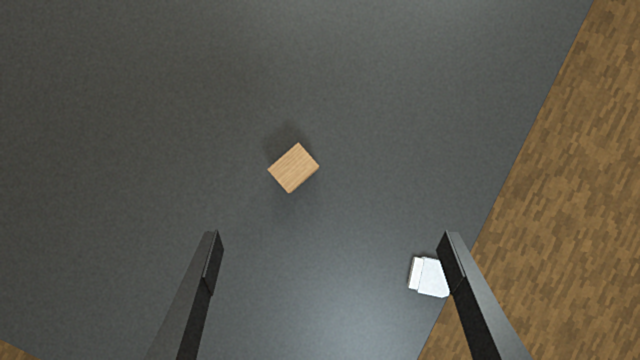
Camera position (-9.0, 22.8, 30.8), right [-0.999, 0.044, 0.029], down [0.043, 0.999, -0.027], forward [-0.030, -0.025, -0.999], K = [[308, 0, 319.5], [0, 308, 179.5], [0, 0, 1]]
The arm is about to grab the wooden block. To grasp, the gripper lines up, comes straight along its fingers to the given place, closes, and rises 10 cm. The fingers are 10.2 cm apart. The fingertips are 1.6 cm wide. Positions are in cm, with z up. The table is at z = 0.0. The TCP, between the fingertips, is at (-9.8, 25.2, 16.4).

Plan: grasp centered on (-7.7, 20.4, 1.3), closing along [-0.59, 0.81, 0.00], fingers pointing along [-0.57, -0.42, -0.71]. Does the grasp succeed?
Yes
